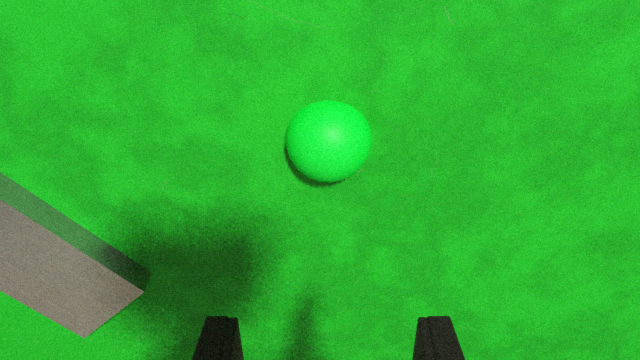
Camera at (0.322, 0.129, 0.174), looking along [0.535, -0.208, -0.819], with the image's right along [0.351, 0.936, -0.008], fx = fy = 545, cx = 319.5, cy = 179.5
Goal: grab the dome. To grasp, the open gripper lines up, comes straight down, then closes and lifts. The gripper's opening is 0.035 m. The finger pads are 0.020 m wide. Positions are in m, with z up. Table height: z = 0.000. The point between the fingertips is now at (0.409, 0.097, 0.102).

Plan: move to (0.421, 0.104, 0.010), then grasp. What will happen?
A finger hits the dome on the way in.

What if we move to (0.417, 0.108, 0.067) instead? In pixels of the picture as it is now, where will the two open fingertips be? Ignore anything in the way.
(311, 249) and (445, 248)

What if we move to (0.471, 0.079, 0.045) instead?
(291, 334) and (389, 334)
